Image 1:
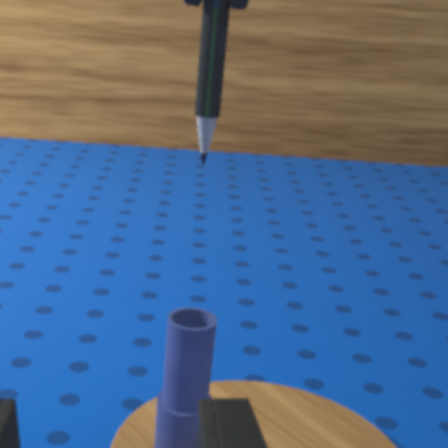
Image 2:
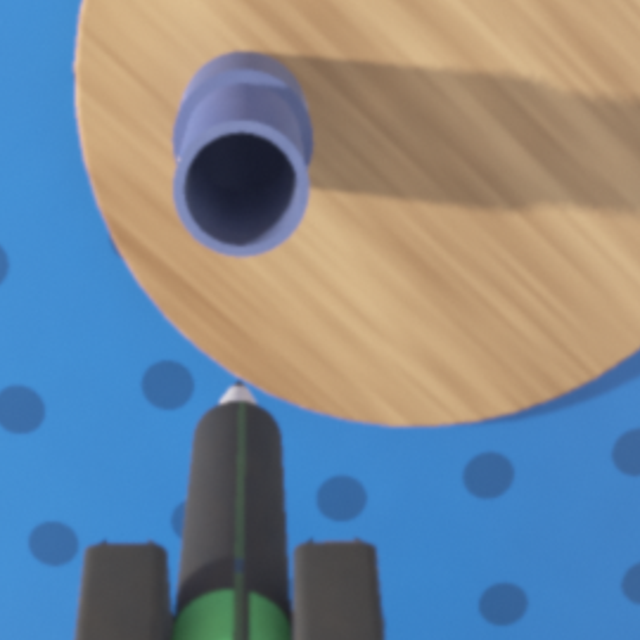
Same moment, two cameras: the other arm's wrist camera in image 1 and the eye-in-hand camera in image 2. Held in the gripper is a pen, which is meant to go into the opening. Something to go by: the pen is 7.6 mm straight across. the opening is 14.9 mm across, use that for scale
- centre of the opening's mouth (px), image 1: [192, 318]
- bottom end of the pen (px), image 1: [203, 164]
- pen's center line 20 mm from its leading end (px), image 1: [208, 95]
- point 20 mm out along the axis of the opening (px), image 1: [196, 266]
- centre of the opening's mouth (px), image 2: [241, 190]
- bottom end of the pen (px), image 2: [239, 384]
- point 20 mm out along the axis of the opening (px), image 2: [239, 225]
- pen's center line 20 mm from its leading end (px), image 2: [236, 468]
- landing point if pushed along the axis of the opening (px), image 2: [243, 239]
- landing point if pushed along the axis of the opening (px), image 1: [189, 326]
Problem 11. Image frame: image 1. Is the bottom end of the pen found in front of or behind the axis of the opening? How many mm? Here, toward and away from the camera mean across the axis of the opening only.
6.5 mm in front
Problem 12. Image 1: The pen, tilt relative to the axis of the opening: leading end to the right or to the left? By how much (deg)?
0 deg
